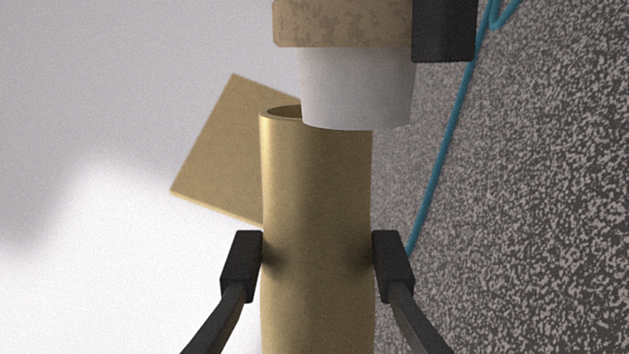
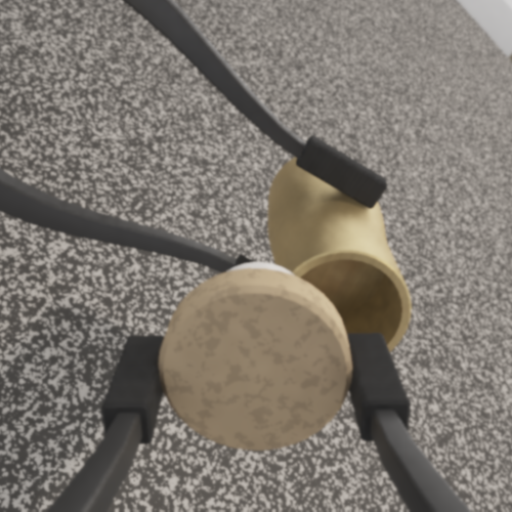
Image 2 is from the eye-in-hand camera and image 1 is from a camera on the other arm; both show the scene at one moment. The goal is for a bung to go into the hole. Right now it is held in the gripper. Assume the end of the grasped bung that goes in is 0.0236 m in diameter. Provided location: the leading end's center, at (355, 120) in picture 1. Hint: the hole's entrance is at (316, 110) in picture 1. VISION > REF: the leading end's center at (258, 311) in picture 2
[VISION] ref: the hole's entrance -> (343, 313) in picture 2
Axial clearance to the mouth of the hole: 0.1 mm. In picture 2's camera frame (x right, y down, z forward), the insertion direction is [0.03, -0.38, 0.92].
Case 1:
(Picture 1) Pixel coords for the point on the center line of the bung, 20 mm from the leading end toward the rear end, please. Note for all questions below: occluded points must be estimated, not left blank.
(357, 17)

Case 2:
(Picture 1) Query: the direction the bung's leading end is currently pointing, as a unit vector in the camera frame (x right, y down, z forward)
[0.01, 0.95, 0.30]

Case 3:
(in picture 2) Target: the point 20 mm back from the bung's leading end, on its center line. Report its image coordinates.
(255, 364)

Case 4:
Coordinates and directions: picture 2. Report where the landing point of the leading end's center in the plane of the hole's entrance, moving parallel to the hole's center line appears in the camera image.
(258, 311)

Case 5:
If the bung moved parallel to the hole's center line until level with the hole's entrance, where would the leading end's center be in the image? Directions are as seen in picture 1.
(355, 120)

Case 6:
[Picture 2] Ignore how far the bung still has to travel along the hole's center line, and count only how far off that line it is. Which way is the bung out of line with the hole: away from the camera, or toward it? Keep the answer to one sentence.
It is out of line toward the camera.

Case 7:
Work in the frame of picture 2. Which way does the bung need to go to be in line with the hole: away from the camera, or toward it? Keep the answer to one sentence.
It needs to go away from the camera.

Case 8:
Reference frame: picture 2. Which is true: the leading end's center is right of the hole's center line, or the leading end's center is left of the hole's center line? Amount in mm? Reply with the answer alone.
left, 17.1 mm

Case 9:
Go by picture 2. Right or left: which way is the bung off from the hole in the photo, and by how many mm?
Left, 17.1 mm
